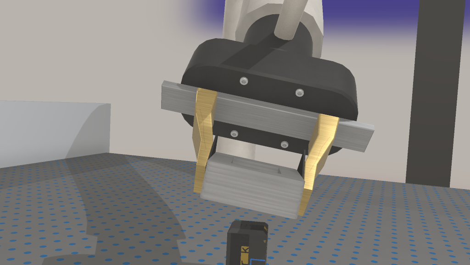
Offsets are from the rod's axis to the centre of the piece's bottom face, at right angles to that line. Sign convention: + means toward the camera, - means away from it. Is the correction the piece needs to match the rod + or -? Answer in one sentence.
The correction is -.
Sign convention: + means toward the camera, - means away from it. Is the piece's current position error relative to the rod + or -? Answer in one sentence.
The error is +.
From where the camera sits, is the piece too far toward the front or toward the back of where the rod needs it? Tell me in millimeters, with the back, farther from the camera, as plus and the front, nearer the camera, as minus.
-5.0 mm
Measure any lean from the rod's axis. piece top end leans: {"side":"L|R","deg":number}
{"side":"R","deg":9}
